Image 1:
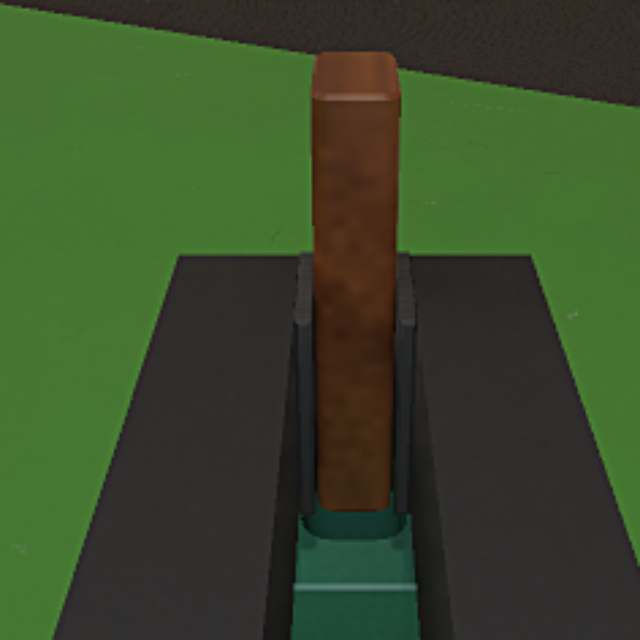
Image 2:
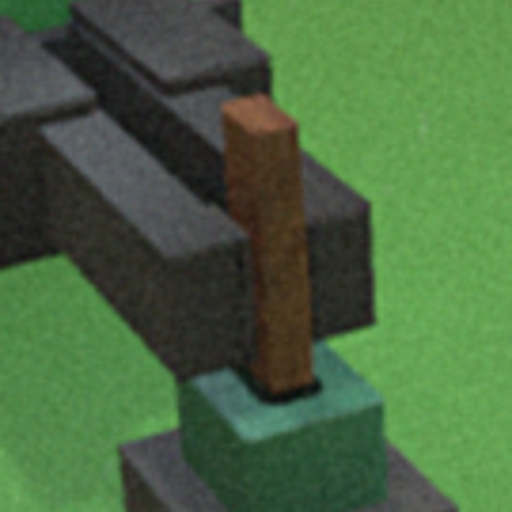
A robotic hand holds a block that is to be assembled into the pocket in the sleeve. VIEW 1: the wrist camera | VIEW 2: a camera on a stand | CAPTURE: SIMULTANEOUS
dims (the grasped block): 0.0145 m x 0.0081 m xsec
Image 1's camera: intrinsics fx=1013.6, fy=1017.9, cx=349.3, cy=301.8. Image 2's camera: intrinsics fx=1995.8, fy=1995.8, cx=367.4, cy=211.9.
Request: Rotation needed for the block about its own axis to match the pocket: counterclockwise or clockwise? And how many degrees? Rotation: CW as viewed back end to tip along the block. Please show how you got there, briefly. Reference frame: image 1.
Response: Across its tip, its midline runs from (323,472) to (385,472)
Matched to the pocket, that would run from (323,472) to (385,472)
So it's rolled about 0°
Final answer: 0°
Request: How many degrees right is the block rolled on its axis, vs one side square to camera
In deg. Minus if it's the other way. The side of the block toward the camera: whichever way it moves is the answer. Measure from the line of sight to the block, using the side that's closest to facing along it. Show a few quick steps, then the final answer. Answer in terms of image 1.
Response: Across its tip, its midline runs from (323,472) to (385,472)
Square to the camera, that would run from (323,472) to (385,472)
So it's rolled about 0°
Final answer: 0
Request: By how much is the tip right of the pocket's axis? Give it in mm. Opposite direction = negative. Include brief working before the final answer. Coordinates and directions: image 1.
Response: Tip at (354,472), pocket at (354,485)
Gap along the axis ≈ 1.7 mm
Pushed straight in, it lands at (354,483)
Its miss has a component of 0.1 px right
Scale that way ≈ 8.55 px/mm
Offset = 0.1 / 8.55 = 0.0 mm
Final answer: 0.0
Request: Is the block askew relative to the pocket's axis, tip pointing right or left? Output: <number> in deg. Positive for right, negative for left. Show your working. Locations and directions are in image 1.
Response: Tip at (354,472)
30 mm back along its center line: (354,238)
If it were straight, that would be at (354,238)
The difference has a component of 0.7 px right
At about 9.81 px/mm, that's 0.7 / 9.81 = 0.1 mm
Its back end leans asin(0.1 / 30) = 0° that way
Final answer: 0
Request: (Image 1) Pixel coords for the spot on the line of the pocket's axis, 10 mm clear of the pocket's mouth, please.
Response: (354,415)
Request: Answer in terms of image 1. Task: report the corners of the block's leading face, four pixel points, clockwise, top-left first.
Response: (324,437), (383,437), (387,511), (321,511)
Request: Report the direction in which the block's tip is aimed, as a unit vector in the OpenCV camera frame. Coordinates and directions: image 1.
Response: [0.00, 0.87, 0.49]
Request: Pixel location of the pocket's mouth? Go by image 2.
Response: (276,377)
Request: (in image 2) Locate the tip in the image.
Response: (276,370)
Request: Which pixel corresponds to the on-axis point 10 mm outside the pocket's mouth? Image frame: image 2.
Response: (272,325)
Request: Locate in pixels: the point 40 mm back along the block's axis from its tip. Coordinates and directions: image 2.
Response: (262,154)
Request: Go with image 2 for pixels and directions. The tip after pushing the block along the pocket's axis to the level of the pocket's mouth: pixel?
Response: (277,378)
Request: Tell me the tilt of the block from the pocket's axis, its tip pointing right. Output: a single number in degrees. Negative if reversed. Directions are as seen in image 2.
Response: 0
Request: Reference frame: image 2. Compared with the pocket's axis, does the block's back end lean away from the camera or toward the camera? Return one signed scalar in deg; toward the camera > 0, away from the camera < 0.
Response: 0
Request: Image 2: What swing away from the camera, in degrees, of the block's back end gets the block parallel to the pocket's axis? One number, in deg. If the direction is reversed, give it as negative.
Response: 0
